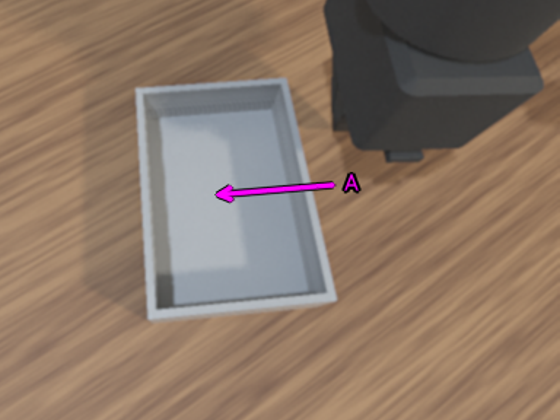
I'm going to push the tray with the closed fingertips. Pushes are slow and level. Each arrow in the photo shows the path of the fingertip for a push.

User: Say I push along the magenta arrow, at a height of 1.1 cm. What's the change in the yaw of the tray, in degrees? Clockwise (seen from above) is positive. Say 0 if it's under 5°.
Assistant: 0
